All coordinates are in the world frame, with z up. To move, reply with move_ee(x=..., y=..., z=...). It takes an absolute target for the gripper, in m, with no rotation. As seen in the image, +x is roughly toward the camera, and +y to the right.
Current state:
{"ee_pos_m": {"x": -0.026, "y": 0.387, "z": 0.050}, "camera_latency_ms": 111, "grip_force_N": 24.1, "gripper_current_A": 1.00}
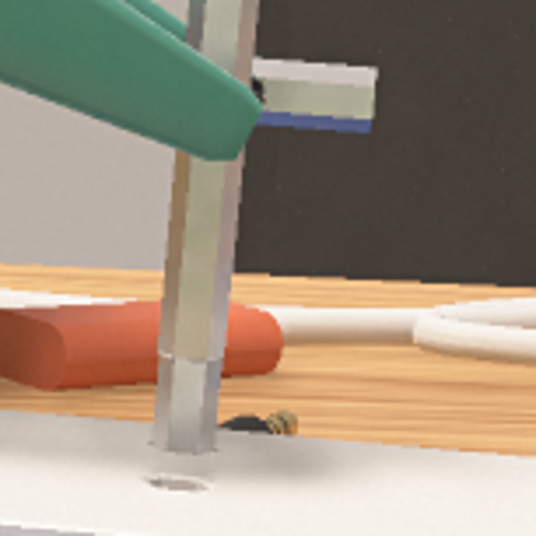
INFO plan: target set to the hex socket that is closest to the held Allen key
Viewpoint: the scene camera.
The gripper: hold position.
move_ee(x=-0.026, y=0.387, z=0.050)
